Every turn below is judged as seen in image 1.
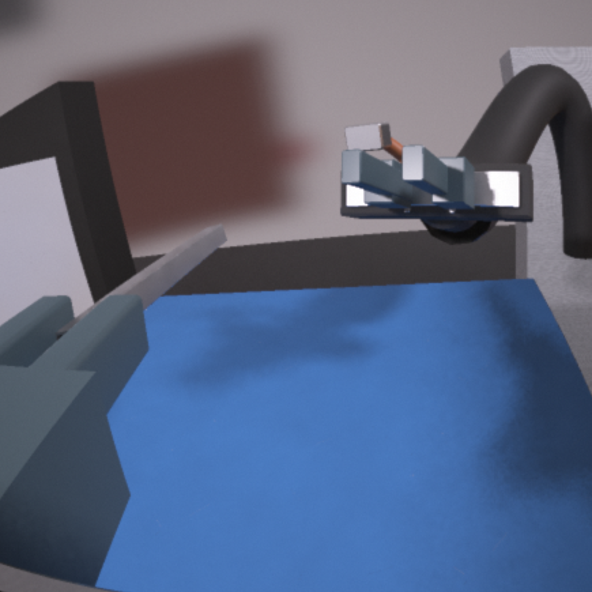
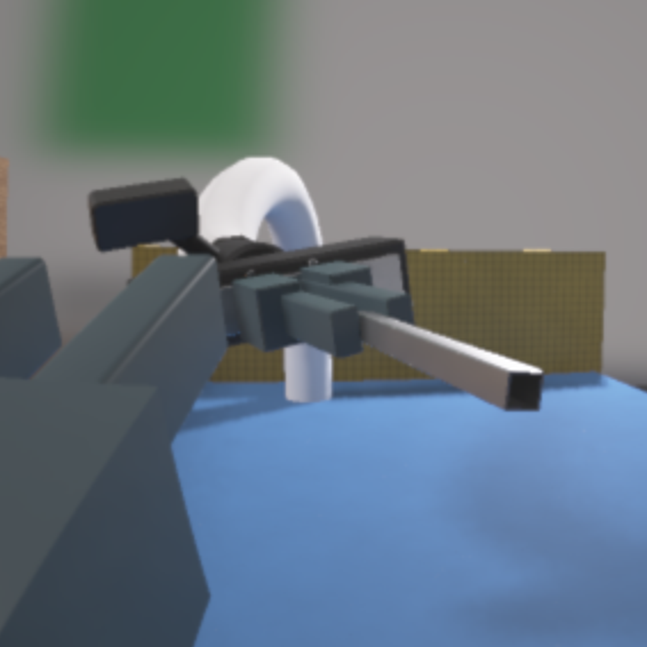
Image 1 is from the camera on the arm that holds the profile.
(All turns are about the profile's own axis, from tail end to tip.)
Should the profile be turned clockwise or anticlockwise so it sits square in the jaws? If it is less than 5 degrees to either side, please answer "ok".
Clockwise

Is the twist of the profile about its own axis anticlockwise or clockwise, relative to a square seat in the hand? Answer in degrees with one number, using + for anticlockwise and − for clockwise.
+15.3
